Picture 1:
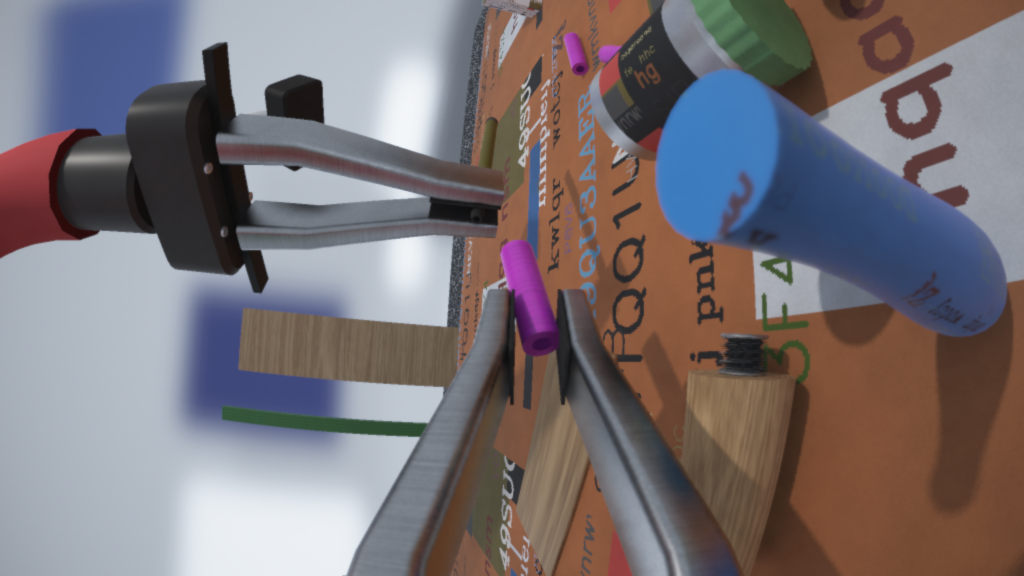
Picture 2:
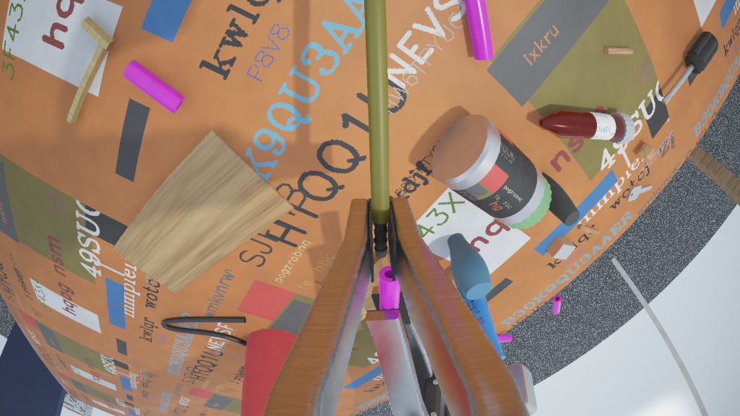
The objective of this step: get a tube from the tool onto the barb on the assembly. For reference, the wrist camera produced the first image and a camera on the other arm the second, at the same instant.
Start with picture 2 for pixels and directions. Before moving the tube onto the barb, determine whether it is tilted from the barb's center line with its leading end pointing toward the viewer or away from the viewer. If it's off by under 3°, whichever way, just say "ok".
toward

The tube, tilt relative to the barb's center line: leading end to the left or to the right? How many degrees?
right, 0.3°

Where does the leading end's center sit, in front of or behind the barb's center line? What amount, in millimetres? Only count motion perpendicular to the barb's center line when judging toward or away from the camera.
behind, 16.1 mm

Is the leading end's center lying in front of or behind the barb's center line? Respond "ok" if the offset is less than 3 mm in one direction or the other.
behind

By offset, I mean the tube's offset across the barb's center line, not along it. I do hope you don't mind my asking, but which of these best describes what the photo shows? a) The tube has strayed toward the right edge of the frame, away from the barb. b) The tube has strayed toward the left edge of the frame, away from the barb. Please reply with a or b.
a

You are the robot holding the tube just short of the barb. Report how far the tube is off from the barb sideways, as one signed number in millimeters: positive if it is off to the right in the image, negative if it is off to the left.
+4.4 mm
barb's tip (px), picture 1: (476, 219)
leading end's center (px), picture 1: (516, 252)
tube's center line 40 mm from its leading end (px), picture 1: (540, 338)
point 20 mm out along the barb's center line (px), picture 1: (472, 249)
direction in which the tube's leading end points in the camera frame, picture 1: [-0.16, -0.70, 0.69]
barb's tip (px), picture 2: (380, 255)
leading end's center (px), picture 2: (390, 273)
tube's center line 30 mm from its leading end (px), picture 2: (389, 304)
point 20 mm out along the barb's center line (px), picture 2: (381, 288)
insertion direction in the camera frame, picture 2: [-0.04, -0.88, -0.47]
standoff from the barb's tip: 24.3 mm
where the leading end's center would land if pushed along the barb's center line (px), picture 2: (390, 235)
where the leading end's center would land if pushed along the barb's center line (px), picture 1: (517, 214)
